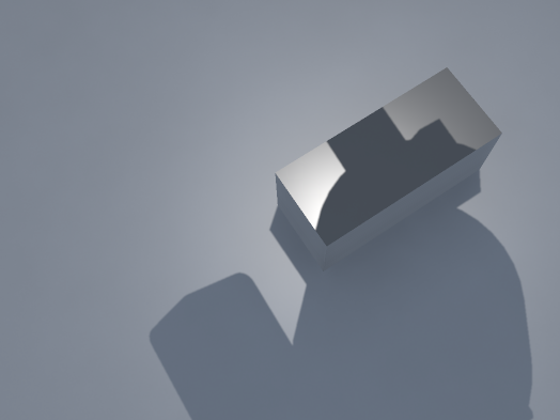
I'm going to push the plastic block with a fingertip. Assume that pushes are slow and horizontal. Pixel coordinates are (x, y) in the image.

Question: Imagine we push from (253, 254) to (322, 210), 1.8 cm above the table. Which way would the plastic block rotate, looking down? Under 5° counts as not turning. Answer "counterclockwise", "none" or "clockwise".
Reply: none
